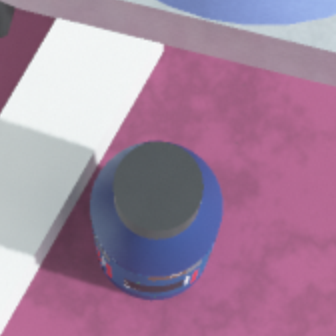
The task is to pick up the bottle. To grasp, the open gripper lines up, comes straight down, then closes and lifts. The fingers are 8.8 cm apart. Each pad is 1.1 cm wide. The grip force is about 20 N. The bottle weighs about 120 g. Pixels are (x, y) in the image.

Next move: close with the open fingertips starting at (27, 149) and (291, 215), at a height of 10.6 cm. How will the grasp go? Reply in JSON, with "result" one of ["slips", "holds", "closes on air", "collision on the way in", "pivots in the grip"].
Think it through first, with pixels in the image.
Way in: clear.
The fingers overlap it by 2.1 cm from their tips.
Width at the pads: 2.7 cm
Once gripped, the pads press on it about 5° from head-on.
Weight: about 120 g
Center of mass: (155, 221), 0.5 cm horizontally from the middle of where it's gripped
The pads can hold that.
Answer: {"result": "holds"}
